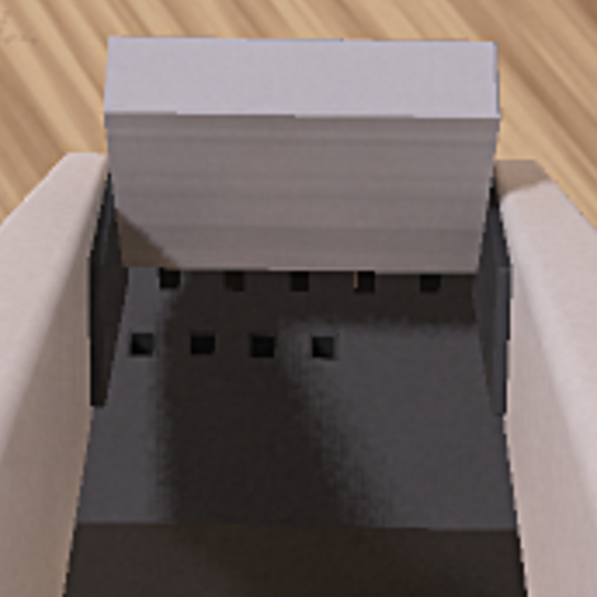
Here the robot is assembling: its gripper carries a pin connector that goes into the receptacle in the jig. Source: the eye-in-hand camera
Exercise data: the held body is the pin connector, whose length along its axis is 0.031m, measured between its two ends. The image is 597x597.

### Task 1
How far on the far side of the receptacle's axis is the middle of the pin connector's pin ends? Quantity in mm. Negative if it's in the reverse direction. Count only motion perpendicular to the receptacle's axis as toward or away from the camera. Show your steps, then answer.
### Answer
Lower end at (299, 283), receptacle at (202, 343)
Gap along the axis ≈ 13.5 mm
Pushed straight in, it lands at (298, 356)
Its miss has a component of 15.2 px towards the camera
Scale that way ≈ 11.01 px/mm
Offset = 15.2 / 11.01 = 1.4 mm
So: -1.4
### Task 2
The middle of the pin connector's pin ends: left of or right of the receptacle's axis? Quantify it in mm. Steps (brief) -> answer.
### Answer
Lower end at (299, 283), receptacle at (202, 343)
Gap along the axis ≈ 13.5 mm
Pushed straight in, it lands at (298, 356)
Its miss has a component of 95.3 px right
Scale that way ≈ 11.96 px/mm
Offset = 95.3 / 11.96 = 8.0 mm
So: 8.0 mm right
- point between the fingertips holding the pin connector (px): (300, 216)
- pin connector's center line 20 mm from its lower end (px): (301, 155)
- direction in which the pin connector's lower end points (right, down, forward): [0.01, 0.57, 0.82]
